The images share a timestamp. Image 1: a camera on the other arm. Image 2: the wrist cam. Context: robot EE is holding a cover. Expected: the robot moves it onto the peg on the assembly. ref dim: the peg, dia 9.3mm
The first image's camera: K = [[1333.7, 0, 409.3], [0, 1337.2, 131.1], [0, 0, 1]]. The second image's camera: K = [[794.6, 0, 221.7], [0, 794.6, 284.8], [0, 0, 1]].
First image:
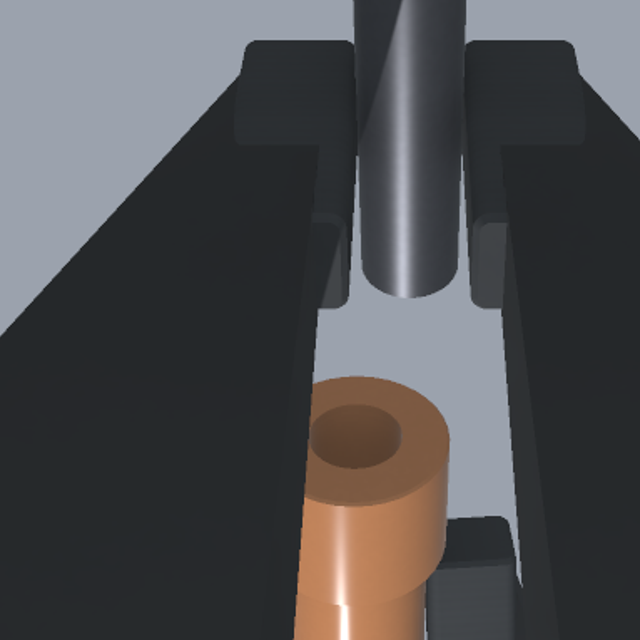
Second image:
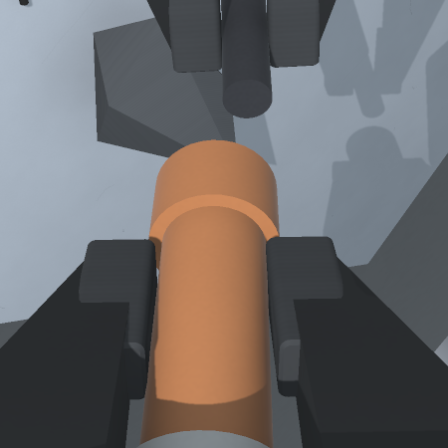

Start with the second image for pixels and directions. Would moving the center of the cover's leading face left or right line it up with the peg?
Right
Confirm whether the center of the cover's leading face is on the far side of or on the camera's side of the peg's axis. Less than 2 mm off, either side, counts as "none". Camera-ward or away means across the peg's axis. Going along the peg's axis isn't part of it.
none
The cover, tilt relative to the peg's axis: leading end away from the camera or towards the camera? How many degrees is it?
Away, 10°
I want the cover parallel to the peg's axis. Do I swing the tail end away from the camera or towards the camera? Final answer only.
Away
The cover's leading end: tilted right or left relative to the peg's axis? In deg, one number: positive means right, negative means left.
1
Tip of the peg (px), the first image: [409, 262]
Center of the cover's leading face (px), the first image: [355, 435]
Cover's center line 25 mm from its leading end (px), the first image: [356, 600]
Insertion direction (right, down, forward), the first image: [0.00, -0.77, -0.63]
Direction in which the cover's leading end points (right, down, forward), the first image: [0.02, -0.87, -0.49]
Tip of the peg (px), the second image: [247, 99]
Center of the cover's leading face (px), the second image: [216, 190]
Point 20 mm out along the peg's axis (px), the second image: [250, 177]
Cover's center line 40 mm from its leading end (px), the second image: [209, 374]
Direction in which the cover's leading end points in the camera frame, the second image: [0.02, -0.69, 0.72]
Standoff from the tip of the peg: 24.3 mm
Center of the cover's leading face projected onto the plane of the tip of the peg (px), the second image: [215, 93]
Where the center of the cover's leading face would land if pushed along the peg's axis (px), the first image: [348, 275]
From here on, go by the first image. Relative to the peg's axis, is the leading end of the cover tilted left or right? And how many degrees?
Right, 1°
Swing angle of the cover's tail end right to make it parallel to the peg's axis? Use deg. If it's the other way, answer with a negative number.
1
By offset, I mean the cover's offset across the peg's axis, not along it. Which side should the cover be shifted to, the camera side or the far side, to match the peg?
The far side, 1.5 mm.
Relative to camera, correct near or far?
Far
